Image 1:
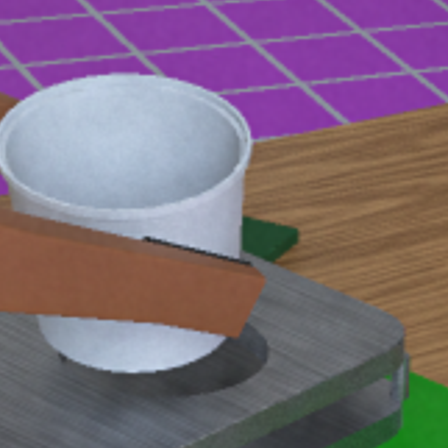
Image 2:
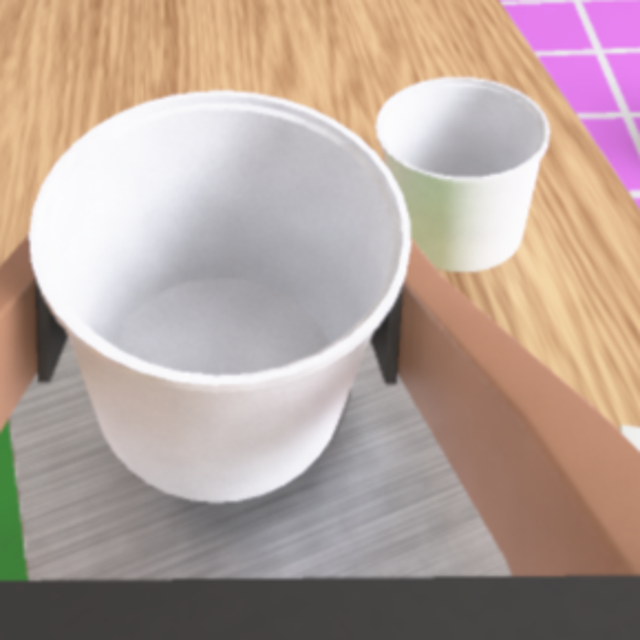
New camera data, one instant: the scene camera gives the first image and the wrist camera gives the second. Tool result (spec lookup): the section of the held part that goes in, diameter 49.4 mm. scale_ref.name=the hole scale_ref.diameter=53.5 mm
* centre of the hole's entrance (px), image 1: [164, 348]
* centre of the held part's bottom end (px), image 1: [137, 312]
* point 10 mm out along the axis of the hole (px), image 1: [163, 312]
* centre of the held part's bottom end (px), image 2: [219, 377]
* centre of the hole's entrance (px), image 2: [226, 383]
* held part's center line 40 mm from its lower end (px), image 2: [222, 251]
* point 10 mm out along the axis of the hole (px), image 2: [220, 353]
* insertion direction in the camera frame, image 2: [0.09, 0.80, 0.59]
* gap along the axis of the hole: 12 mm
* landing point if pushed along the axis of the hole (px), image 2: [227, 412]
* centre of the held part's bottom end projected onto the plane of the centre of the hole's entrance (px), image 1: [138, 354]
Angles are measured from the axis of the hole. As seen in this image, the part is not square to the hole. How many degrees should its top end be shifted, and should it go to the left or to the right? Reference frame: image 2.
7 degrees, to the left
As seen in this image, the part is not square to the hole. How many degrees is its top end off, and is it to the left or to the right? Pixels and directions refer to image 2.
7 degrees, to the right
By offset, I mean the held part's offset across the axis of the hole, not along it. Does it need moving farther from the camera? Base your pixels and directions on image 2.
Yes.
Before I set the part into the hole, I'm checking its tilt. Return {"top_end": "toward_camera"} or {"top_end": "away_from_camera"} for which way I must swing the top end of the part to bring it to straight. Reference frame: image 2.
{"top_end": "away_from_camera"}
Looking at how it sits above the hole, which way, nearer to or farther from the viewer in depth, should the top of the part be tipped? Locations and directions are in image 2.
Away from the viewer
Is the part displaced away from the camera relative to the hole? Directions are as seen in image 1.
No
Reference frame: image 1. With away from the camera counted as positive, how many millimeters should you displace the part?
3 mm
